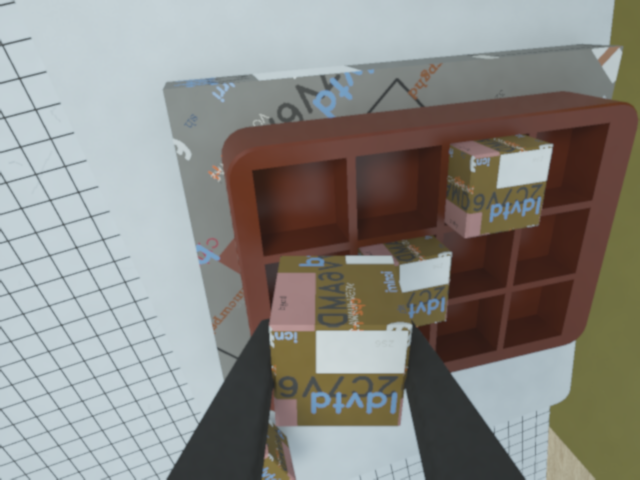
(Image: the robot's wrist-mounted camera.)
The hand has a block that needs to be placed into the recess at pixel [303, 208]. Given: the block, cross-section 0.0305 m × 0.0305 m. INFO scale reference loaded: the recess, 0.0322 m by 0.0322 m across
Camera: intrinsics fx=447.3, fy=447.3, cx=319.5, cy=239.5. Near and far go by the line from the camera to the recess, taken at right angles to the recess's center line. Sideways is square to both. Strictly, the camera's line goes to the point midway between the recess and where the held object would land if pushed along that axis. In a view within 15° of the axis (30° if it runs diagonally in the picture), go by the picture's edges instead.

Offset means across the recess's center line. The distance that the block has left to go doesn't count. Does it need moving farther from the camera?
No.

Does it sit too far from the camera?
Yes.

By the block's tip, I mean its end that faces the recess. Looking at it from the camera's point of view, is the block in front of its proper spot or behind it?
behind

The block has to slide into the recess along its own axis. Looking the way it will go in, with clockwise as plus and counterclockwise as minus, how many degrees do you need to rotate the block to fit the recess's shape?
-3°

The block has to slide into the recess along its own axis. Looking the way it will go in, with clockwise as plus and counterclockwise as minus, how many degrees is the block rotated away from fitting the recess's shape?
+3°

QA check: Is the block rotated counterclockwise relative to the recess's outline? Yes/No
No

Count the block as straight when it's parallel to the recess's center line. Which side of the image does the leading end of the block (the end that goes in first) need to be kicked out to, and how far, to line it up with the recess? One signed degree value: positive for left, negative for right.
13°

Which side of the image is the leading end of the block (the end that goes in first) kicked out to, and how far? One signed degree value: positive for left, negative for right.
-13°

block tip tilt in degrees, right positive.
13
